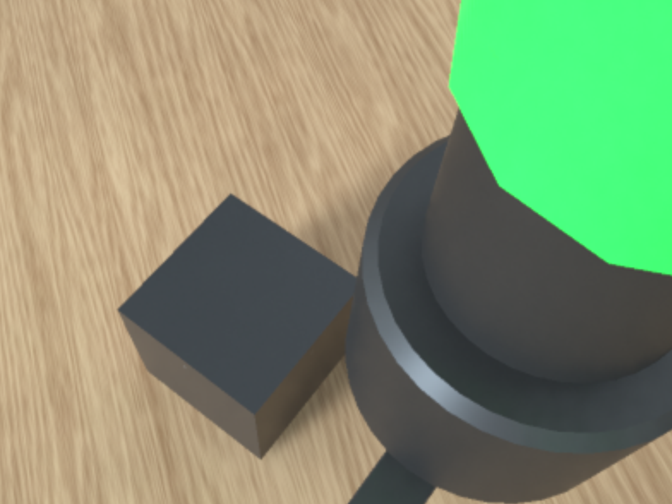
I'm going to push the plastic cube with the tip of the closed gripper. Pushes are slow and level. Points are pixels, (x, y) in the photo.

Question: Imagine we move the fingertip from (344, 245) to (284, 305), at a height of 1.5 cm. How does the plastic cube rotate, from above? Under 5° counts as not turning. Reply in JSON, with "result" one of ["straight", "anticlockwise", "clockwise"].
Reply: {"result": "straight"}
